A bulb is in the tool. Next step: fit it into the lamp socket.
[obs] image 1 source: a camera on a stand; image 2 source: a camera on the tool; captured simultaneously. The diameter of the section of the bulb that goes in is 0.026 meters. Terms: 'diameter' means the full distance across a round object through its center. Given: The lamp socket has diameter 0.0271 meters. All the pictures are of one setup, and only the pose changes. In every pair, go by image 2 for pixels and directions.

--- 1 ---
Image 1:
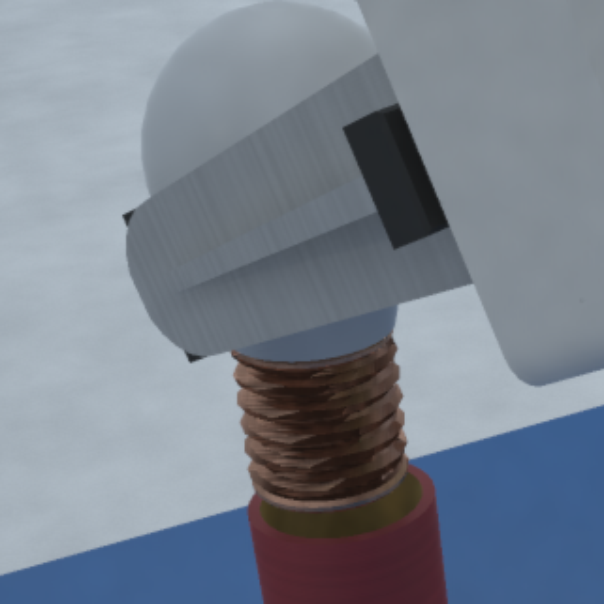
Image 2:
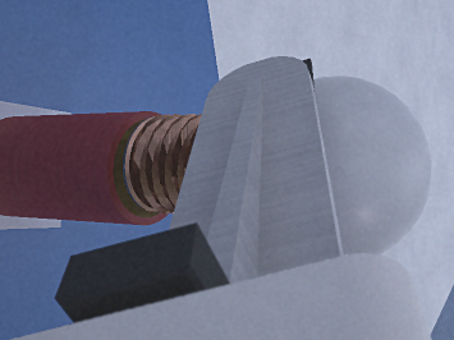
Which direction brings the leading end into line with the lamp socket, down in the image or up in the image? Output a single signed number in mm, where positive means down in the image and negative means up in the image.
1.2
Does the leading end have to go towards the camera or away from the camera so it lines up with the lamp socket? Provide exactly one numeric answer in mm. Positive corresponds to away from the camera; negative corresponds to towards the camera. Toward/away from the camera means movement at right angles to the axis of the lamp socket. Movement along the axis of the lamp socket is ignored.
5.1
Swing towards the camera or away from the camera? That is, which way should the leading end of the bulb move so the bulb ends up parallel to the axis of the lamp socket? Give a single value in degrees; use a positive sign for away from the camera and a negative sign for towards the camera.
0
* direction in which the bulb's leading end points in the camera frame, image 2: [-0.89, 0.02, 0.46]
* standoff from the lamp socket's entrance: 6.5 mm

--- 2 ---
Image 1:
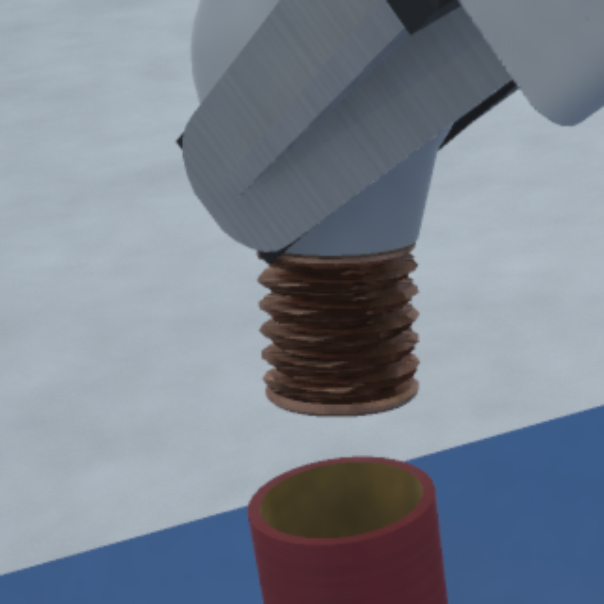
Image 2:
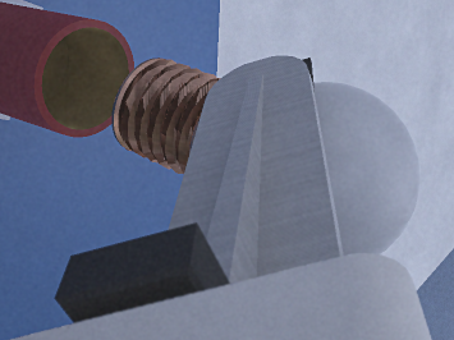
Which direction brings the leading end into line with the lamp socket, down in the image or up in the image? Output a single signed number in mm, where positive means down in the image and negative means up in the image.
-2.3
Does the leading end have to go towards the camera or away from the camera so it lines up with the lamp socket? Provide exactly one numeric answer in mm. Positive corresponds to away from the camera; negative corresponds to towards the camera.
-6.8
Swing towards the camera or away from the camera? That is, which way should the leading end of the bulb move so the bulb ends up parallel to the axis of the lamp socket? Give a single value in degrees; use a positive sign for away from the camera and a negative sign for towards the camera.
7
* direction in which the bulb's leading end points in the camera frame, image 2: [-0.86, -0.30, 0.40]
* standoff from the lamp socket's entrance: 15.5 mm

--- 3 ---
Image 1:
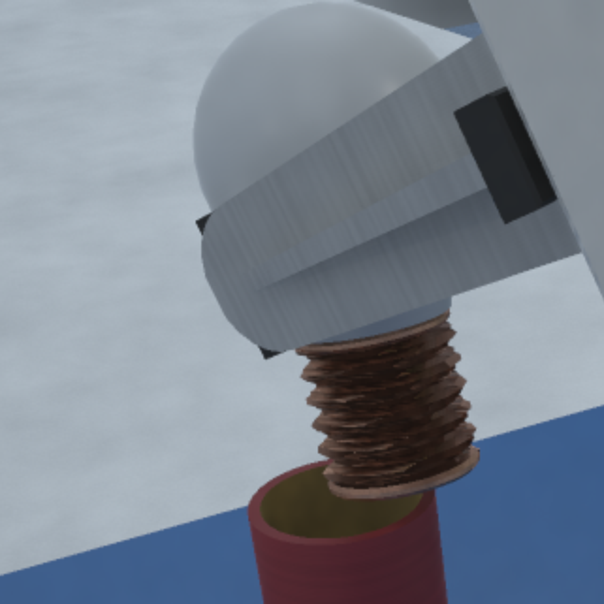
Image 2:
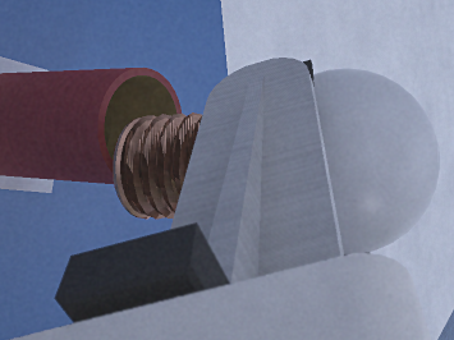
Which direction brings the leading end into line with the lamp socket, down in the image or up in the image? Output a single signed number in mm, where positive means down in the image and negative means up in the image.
-10.4
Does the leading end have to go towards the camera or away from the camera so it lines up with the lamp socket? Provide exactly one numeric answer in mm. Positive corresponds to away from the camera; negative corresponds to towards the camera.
5.4
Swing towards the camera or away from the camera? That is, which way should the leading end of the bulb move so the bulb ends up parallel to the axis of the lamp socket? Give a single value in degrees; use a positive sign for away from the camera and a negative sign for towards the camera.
11
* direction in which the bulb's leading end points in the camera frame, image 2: [-0.96, 0.06, 0.28]
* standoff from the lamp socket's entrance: 4.9 mm
